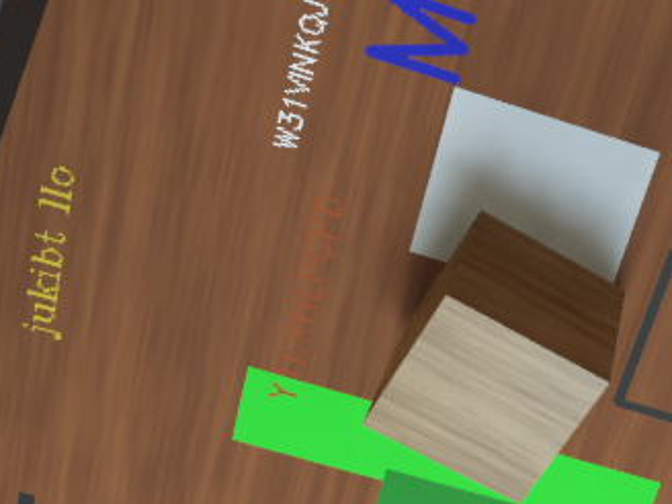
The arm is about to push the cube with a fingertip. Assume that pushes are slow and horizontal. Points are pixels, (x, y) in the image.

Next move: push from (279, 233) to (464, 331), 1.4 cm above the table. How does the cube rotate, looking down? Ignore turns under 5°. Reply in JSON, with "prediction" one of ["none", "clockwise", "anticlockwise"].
{"prediction": "none"}

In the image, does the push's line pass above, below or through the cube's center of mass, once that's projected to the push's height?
Through it

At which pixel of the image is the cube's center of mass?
(500, 354)
